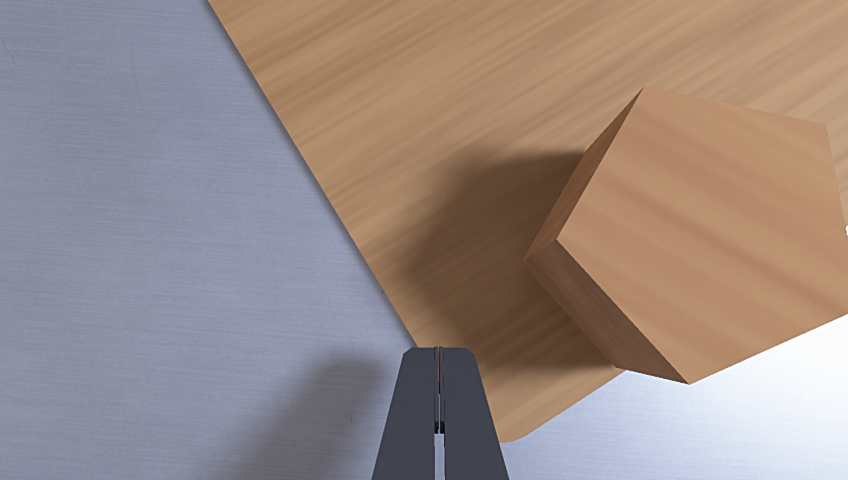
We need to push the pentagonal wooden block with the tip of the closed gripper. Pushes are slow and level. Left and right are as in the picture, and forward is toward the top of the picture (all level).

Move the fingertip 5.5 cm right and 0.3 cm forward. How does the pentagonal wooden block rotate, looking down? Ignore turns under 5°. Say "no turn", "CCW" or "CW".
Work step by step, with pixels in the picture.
The push goes from (438, 353) to (711, 338).
In the picture, it goes mostly right.
The center of mass is at (669, 241).
The push's line passes below the center of mass.
Pushing right, below the center of mass, turns it counterclockwise.
Answer: CCW

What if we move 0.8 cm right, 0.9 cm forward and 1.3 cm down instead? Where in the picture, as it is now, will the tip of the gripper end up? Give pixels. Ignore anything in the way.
(470, 311)

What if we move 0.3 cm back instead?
(438, 367)

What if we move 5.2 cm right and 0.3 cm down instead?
(694, 352)
